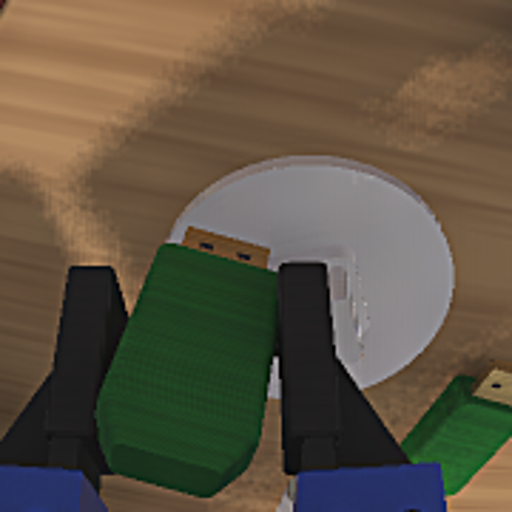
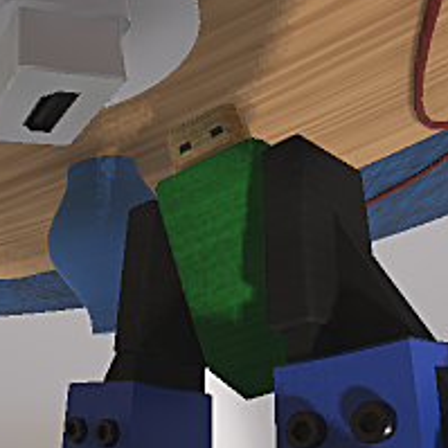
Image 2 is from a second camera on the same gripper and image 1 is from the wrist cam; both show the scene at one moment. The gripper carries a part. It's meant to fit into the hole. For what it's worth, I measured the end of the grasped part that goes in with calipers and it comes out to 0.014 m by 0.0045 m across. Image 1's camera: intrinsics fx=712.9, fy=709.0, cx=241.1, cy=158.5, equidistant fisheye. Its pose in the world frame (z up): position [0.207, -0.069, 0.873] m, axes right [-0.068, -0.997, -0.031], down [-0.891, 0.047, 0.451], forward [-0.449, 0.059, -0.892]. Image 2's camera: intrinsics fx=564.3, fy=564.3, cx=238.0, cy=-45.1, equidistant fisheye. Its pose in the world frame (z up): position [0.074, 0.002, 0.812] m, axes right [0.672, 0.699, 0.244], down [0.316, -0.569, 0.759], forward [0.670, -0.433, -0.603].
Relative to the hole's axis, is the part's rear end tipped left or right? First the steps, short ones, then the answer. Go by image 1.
Tip at (226, 246)
30 mm back along its center line: (190, 375)
If it were straight, that would be at (215, 372)
The difference has a component of 24.8 px left
At about 7.58 px/mm, that's 24.8 / 7.58 = 3.3 mm
Its rear end leans asin(3.3 / 30) = 6° that way, so its tip points right
Answer: Left
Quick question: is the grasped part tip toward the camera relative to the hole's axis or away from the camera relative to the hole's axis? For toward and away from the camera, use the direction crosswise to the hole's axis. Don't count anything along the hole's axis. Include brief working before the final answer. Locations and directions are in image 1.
Image 1: tip at (226, 246), hole at (288, 344)
Image 2: tip at (200, 121), hole at (47, 112)
Let g be the gap along the axis, d the offset away from image 1's camera, and s the offset to the right in image 1
s ≈ -11.1 mm
In image 1 it looks -16.5 mm out along the axis: 0.67 g + 0.74 d + 0.05 s = -16.5
In image 2 it looks 3.7 mm out along the axis: 0.91 g - 0.24 d + 0.34 s = 3.7
Solving: g = 2.0 mm, d = -23.4 mm
Answer: Toward
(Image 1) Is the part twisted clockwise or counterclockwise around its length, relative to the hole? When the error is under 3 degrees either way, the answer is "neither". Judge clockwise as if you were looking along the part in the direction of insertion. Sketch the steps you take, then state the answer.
Across its tip, its midline runs from (185, 235) to (267, 258)
Matched to the hole, that would run from (187, 252) to (267, 240)
So it's rolled about 29° clockwise
Answer: Clockwise
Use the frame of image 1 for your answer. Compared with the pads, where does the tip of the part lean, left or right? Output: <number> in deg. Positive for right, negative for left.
8
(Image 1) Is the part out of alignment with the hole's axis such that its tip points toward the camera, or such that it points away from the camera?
Toward
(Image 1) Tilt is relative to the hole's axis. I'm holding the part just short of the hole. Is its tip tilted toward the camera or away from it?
Toward the camera.
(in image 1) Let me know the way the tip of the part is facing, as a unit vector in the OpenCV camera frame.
[0.14, -0.47, 0.87]
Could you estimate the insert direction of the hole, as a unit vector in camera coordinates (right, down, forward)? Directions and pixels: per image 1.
[0.03, -0.45, 0.89]
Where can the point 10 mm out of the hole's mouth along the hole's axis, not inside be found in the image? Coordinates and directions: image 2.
(54, 172)
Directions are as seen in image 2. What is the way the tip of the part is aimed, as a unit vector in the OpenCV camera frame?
[-0.30, -0.68, 0.66]
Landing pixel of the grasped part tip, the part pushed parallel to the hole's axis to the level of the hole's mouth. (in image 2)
(197, 111)
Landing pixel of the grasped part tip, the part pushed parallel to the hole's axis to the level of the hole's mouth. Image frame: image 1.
(227, 240)
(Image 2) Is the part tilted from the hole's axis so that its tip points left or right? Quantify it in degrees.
Left, 3 degrees
